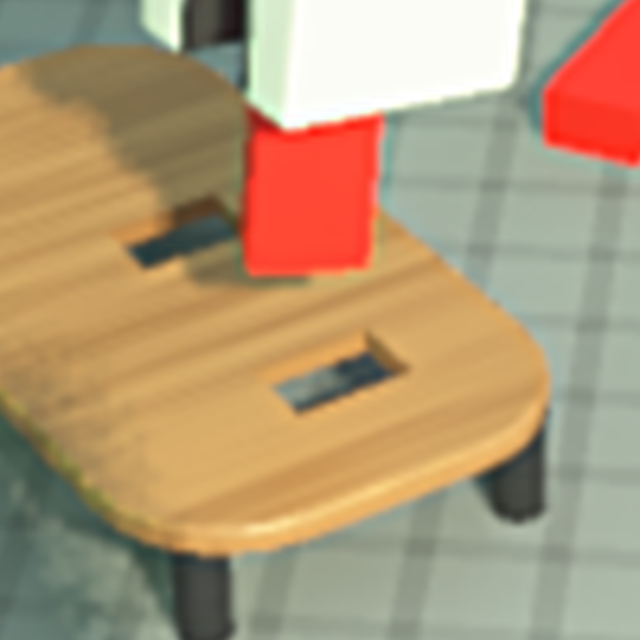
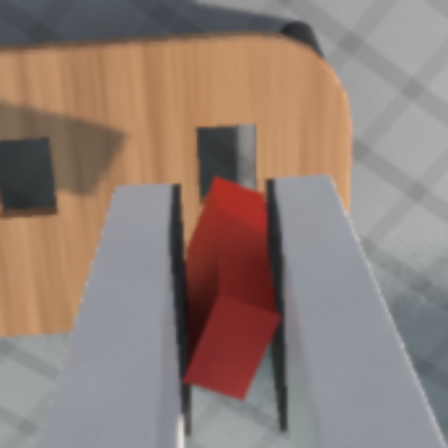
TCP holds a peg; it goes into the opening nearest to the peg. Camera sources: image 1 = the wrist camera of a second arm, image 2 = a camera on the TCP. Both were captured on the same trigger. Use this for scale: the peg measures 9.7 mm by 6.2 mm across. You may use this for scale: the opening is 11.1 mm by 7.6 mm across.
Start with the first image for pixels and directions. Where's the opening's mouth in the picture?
(332, 371)
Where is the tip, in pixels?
(303, 253)
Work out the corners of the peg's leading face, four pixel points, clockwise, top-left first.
(238, 237), (356, 236), (368, 270), (248, 271)
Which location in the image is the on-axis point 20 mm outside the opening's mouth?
(324, 165)
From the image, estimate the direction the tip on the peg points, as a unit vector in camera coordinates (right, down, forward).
[-0.04, 0.86, 0.51]
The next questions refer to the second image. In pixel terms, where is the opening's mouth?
(227, 165)
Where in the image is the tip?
(224, 221)
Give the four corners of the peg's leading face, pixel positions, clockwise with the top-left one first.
(214, 176), (263, 193), (234, 264), (186, 248)
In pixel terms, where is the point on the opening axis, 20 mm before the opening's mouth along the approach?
(242, 245)
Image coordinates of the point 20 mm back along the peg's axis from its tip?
(228, 289)
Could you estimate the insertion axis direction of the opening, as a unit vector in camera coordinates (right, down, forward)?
[-0.07, -0.56, 0.83]
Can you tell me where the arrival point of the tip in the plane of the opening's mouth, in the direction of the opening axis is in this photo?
(217, 176)
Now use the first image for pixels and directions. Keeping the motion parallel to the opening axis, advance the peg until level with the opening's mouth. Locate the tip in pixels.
(308, 369)
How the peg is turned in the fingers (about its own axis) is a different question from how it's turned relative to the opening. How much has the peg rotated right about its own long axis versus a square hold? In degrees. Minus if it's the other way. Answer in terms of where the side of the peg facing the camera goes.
-23.4
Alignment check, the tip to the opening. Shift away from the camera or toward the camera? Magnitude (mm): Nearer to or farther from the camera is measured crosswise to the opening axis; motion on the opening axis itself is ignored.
0 mm
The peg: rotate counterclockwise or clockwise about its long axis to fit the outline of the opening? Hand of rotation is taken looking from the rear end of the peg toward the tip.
counterclockwise
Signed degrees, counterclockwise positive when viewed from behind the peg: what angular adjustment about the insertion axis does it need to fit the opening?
+22.9
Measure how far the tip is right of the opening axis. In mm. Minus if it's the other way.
-2
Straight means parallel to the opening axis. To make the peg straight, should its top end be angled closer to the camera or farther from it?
It should be angled closer to the camera.
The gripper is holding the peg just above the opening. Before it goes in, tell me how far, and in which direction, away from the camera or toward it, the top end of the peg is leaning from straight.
7.4 degrees, away from the camera
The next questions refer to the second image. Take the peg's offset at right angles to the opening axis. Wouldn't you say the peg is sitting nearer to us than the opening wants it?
No
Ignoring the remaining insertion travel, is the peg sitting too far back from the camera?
Yes.
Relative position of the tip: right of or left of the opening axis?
left
